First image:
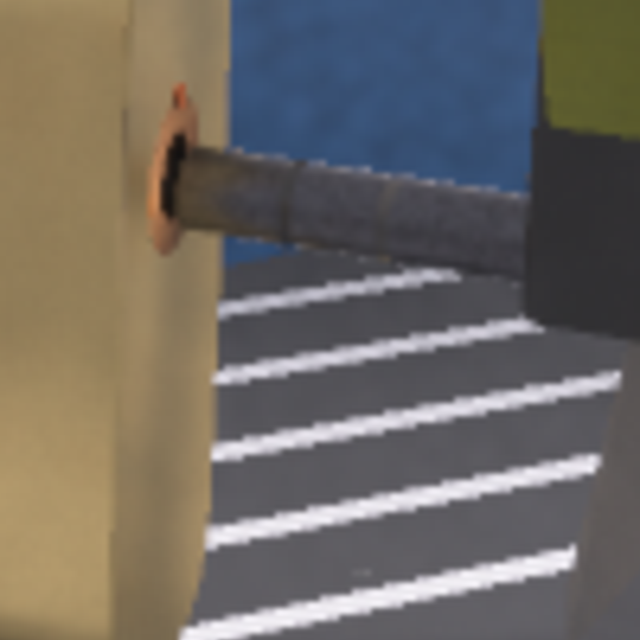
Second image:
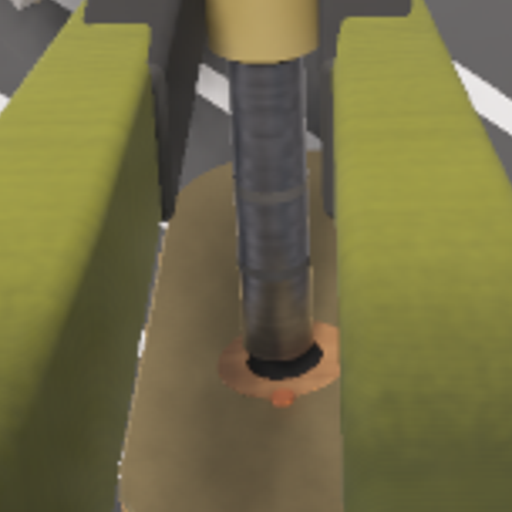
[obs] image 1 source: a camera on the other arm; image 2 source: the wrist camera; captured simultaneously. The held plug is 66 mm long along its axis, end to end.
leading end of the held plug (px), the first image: [180, 185]
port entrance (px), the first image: [174, 176]
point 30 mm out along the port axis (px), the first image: [574, 227]
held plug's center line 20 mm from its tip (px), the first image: [435, 225]
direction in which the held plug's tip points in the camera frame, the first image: [-0.89, -0.17, 0.43]
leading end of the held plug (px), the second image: [278, 349]
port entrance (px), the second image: [284, 357]
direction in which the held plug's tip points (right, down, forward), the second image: [0.04, 0.93, 0.37]
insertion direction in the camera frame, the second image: [0.13, 0.93, 0.35]
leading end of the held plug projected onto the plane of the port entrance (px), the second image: [278, 352]
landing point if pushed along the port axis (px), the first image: [176, 185]
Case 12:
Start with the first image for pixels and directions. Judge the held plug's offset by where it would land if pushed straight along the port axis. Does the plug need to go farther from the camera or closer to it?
Closer to the camera, by 0.8 mm.
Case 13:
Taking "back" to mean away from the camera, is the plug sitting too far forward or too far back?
too far back
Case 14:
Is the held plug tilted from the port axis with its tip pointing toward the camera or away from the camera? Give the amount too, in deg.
away, 6°
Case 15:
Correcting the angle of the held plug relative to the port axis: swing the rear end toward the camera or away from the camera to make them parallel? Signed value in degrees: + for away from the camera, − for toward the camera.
6
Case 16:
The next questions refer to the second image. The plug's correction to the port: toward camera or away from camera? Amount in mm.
Toward camera, 0.9 mm.
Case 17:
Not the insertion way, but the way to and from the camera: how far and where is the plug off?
0.9 mm too far from the camera
